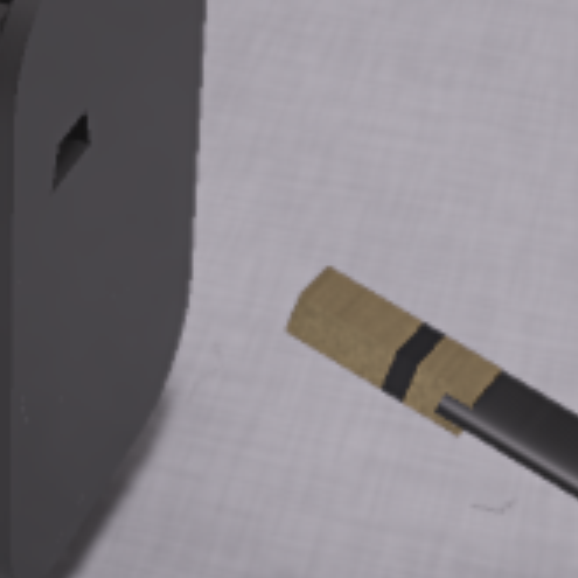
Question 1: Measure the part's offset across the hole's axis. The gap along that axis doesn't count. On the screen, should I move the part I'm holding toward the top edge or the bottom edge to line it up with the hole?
top
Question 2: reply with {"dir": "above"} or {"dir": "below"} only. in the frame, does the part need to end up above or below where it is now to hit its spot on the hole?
{"dir": "above"}
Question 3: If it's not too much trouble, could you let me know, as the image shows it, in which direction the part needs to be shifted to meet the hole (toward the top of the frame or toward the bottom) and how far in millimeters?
Toward the top of the frame, 7 mm
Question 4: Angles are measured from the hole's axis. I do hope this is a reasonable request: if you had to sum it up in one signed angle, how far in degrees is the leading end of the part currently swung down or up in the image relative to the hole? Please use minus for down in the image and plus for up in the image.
+13°
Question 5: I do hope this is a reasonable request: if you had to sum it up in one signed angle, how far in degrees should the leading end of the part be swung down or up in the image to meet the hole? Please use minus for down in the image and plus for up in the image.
-13°
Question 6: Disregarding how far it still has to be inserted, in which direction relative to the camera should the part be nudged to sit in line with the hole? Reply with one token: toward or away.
toward
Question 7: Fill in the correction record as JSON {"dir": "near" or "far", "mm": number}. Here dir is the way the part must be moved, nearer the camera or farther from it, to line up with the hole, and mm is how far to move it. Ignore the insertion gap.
{"dir": "near", "mm": 7}
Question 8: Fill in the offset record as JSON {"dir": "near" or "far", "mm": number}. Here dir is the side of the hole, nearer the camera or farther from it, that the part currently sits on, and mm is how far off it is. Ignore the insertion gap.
{"dir": "far", "mm": 7}
